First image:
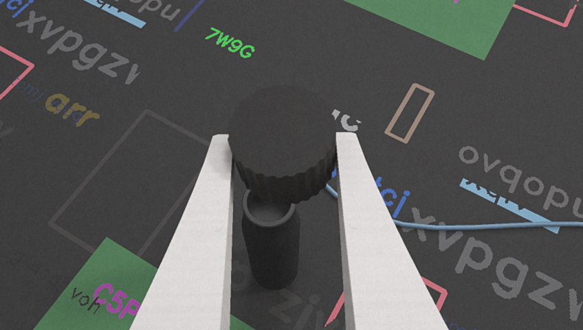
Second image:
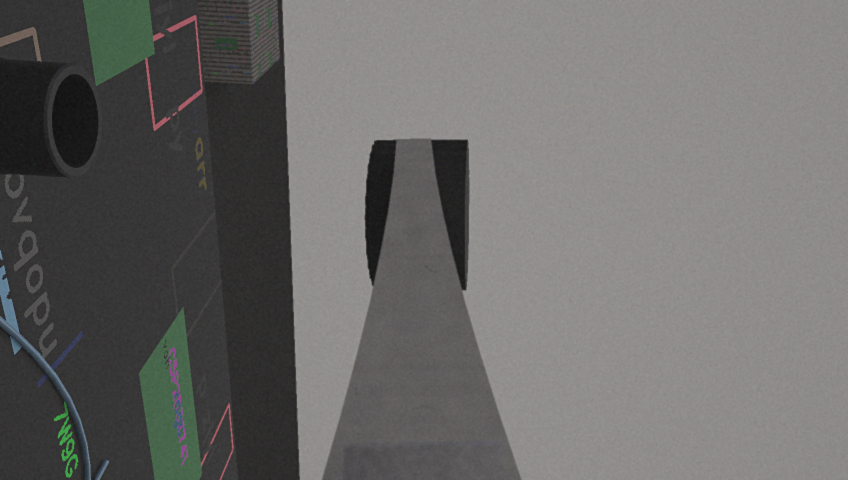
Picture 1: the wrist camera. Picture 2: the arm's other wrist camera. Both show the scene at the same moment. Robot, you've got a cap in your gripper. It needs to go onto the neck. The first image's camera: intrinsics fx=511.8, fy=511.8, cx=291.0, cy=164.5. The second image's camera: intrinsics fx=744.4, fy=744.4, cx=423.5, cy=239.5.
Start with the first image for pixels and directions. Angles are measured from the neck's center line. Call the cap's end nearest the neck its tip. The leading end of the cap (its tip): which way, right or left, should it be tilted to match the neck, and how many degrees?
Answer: Left, 4°
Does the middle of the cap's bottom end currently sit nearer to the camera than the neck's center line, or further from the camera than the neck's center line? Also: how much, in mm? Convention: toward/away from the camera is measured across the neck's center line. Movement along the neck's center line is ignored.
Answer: 12.6 mm nearer
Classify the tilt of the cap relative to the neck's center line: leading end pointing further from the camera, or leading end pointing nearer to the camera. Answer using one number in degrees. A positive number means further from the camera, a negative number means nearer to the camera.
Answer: -1
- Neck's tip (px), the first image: (268, 201)
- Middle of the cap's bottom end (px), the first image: (286, 160)
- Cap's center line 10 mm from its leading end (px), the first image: (283, 142)
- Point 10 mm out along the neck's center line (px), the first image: (268, 191)
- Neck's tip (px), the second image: (76, 121)
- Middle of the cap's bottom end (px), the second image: (377, 214)
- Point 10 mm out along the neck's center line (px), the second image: (127, 124)
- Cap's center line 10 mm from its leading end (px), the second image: (429, 215)
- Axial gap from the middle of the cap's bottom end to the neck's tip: 59.3 mm
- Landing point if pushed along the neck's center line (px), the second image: (70, 194)
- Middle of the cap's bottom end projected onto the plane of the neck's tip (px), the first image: (287, 230)
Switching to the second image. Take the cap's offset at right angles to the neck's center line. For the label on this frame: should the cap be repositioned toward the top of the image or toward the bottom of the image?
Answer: Top
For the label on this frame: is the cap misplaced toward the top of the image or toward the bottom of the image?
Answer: Bottom
